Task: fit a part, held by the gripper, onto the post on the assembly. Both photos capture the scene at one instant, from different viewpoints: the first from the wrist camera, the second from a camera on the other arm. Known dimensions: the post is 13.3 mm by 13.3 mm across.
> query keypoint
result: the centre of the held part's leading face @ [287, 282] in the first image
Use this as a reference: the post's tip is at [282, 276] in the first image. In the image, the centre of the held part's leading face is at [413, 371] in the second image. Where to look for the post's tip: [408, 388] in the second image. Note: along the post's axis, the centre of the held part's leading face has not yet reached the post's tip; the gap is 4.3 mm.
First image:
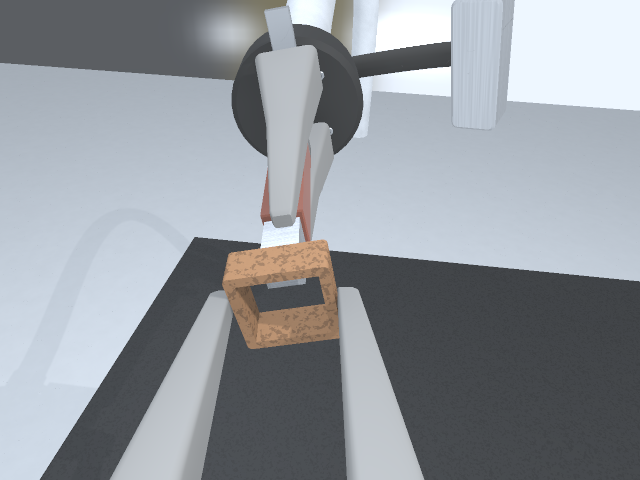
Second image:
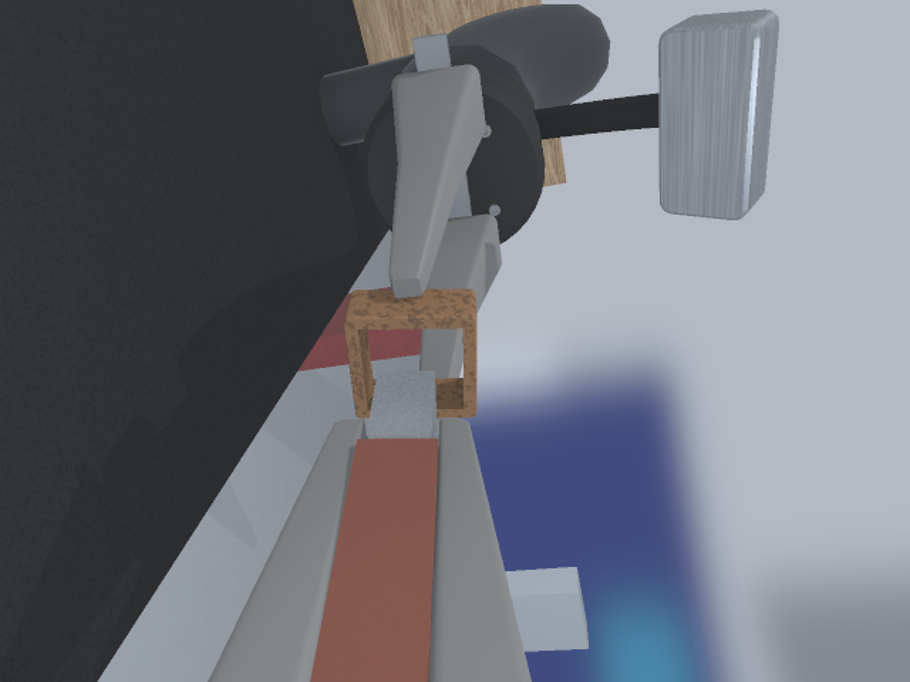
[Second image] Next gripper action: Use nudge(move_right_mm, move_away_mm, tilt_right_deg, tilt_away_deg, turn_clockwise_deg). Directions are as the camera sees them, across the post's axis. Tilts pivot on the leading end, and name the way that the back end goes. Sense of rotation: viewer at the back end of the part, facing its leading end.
nudge(-0.7, 2.1, 0, 0, 0)

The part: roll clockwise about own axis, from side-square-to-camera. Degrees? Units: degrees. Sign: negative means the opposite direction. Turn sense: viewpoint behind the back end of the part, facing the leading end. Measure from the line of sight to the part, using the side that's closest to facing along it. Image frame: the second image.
7

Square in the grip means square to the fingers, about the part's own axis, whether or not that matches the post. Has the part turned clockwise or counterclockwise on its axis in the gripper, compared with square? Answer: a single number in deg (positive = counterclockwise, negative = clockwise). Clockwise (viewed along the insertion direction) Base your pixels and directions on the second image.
8
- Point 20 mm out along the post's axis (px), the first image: [279, 321]
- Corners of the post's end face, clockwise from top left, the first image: [265, 267], [293, 264], [298, 284], [272, 288]
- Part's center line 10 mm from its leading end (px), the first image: [285, 304]
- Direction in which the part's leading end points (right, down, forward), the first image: [-0.02, -0.61, 0.79]
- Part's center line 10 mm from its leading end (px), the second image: [415, 347]
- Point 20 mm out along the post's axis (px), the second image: [413, 341]
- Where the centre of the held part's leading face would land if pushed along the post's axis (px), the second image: [412, 381]
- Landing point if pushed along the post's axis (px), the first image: [287, 273]
